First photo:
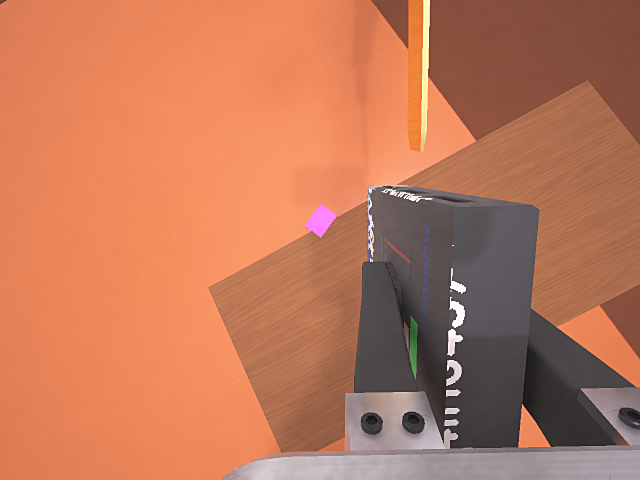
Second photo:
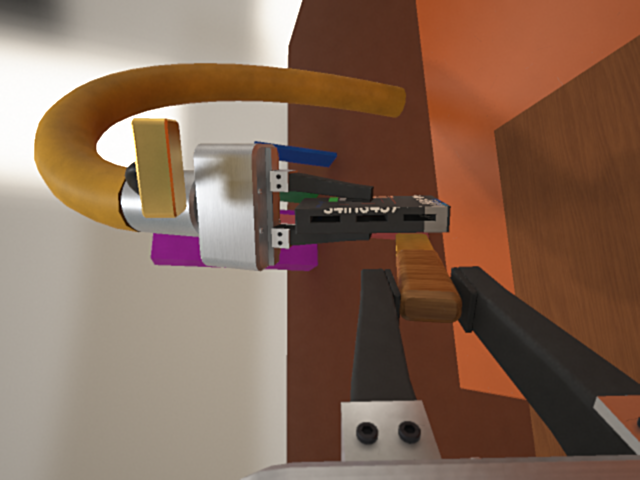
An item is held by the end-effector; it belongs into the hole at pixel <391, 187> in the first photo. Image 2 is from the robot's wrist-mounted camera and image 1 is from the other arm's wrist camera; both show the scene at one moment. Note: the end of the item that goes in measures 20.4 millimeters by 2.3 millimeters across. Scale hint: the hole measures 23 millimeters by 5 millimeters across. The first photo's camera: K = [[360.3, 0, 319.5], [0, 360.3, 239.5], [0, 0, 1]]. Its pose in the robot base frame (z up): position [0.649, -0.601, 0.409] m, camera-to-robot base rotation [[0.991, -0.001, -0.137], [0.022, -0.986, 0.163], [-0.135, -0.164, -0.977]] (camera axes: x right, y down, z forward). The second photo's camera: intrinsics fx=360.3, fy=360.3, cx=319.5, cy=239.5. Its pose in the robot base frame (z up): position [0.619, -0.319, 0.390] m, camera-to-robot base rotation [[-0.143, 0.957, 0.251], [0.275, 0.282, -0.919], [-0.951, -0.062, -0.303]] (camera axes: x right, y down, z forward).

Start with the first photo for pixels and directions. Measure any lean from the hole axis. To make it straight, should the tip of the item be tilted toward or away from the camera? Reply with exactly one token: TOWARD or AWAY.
TOWARD

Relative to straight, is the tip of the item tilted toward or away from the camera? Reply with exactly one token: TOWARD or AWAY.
AWAY

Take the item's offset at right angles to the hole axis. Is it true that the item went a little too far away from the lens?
No

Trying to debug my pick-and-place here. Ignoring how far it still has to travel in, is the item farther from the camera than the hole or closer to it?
Closer

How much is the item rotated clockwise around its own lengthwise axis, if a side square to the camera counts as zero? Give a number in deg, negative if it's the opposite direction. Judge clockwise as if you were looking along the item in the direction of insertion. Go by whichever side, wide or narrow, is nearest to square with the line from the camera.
-17
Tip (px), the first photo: (416, 150)
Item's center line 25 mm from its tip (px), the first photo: (417, 90)
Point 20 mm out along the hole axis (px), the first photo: (392, 143)
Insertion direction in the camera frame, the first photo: [0.03, 0.98, 0.19]
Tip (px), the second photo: (410, 234)
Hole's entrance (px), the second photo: (419, 217)
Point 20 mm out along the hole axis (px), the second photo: (425, 223)
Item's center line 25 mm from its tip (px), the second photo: (412, 241)
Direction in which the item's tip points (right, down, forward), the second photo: [0.19, -0.20, 0.96]
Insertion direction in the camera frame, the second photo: [0.08, -0.24, 0.97]
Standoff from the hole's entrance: 16.2 mm
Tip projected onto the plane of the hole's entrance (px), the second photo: (406, 229)
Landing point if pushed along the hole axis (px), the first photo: (415, 187)

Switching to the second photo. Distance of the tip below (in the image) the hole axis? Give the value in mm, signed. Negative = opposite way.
8.8

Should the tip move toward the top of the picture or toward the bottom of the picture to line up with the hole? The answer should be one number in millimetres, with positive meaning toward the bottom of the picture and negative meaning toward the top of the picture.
-8.8
